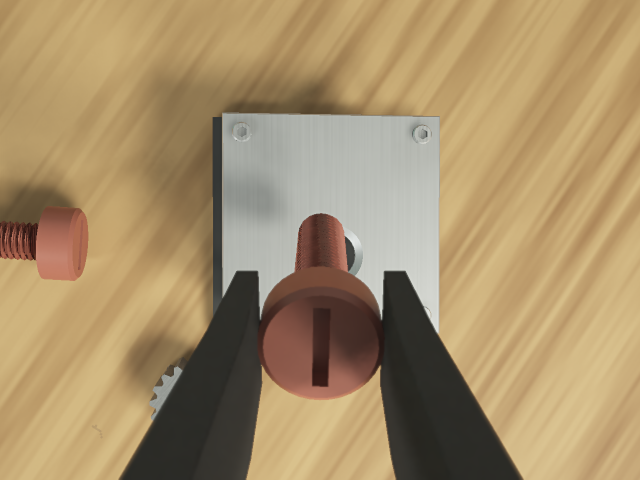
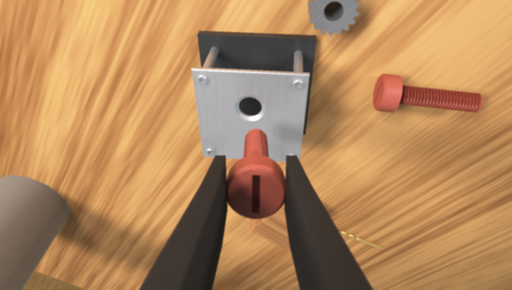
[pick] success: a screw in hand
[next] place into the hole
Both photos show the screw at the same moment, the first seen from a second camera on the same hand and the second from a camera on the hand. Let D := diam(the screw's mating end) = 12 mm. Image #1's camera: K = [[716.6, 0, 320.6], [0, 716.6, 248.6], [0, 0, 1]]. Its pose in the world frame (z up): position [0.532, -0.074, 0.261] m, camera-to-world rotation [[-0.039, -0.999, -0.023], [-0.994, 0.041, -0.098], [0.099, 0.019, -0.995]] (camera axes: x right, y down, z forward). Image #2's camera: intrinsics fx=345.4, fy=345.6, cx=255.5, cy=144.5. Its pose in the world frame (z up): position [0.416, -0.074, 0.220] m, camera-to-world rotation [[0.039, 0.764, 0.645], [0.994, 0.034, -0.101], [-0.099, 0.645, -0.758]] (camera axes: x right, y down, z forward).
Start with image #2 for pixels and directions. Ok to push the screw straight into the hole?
Not yet. Swing the screw's rear end 2 degrees left and 20 degrees away from the camera, pivoting on its tip. Move the screw 6.1 mm left and 5.1 mm toward the camera. Then push it straight in.
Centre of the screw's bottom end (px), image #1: (321, 234)
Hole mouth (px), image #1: (332, 255)
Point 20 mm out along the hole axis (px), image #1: (342, 257)
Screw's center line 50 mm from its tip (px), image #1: (321, 322)
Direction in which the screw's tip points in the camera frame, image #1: [0.00, -0.35, 0.94]
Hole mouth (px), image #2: (250, 108)
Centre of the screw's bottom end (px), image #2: (256, 138)
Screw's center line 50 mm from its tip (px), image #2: (256, 182)
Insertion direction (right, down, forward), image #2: [0.10, -0.64, 0.76]
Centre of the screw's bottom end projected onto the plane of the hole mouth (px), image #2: (259, 117)
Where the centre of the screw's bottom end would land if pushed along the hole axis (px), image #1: (314, 234)

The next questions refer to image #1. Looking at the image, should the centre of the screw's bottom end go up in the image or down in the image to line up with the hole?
Down

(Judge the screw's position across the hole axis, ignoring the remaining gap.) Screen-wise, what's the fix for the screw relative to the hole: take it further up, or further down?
Take it further down on the screen.
